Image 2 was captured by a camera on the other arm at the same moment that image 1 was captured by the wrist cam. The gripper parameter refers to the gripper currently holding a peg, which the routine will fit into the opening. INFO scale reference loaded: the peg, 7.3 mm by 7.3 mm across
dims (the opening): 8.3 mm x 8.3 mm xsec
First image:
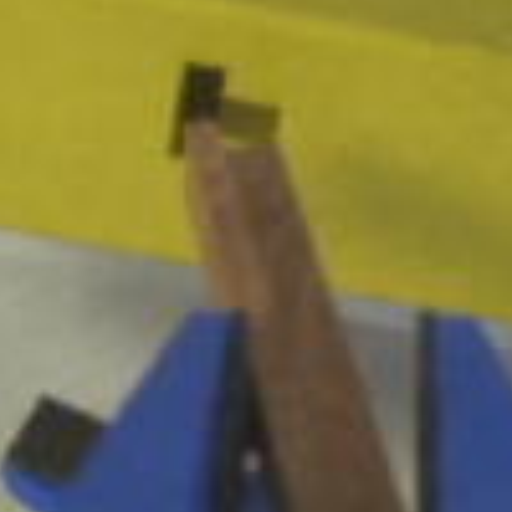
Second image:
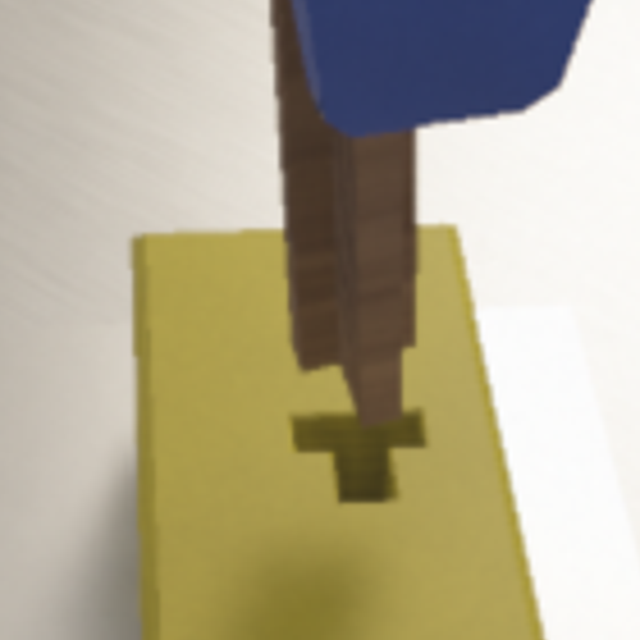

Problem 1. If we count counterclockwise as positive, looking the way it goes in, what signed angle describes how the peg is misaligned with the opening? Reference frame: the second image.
11°

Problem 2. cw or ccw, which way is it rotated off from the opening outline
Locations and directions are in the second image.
ccw

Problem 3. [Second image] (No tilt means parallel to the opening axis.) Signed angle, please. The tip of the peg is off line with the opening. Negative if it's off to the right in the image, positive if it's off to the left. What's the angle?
-2°

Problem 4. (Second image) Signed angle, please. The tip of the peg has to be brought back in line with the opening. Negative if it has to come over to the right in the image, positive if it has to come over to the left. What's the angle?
2°

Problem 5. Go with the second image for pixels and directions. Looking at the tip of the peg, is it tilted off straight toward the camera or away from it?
Away

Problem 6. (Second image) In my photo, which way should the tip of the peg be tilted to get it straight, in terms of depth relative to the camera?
Toward the camera

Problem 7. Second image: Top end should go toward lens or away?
away

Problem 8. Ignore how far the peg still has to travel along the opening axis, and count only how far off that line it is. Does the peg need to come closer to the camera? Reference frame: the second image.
No.
